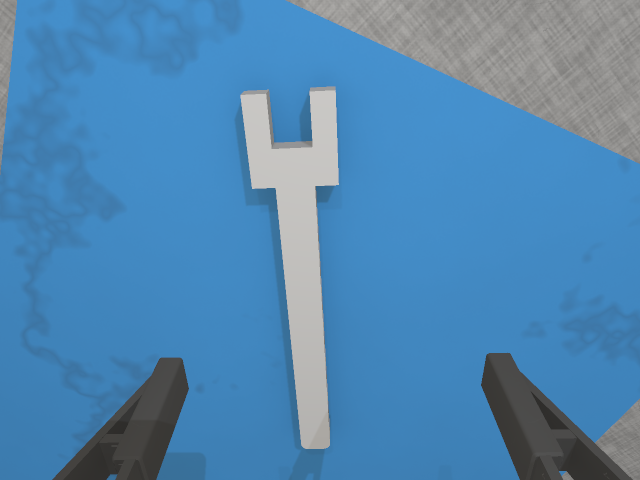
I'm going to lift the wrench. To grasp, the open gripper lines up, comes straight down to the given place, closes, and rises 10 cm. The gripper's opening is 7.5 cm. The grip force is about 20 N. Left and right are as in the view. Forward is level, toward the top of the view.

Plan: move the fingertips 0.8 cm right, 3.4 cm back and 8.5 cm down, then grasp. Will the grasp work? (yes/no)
yes

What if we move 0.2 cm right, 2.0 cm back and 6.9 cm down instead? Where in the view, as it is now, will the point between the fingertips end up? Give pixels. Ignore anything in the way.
(335, 288)

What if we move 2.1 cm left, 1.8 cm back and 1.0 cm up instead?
(248, 453)

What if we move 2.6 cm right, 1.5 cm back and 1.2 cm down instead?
(420, 380)

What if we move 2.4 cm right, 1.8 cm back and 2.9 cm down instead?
(405, 351)

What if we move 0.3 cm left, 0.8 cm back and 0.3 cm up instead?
(322, 400)

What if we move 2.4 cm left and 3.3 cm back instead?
(249, 458)

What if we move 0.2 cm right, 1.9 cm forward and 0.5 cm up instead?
(342, 322)
